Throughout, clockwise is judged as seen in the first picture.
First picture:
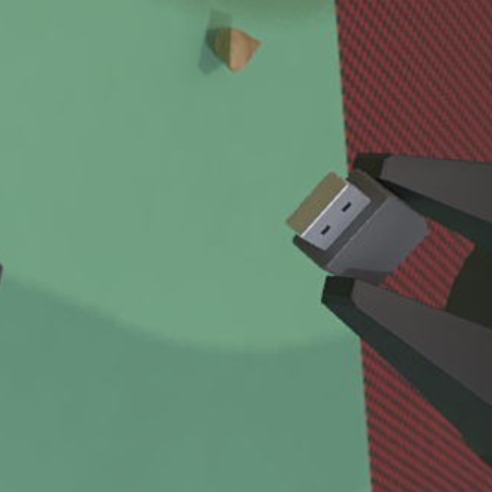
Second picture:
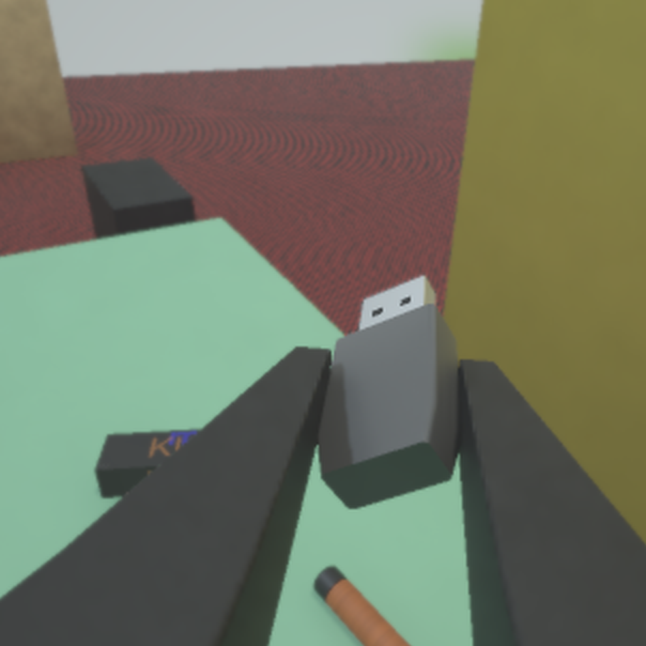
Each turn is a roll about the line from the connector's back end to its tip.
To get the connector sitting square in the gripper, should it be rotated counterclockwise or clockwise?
Counterclockwise

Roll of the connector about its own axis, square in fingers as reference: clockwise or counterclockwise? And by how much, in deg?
31° clockwise
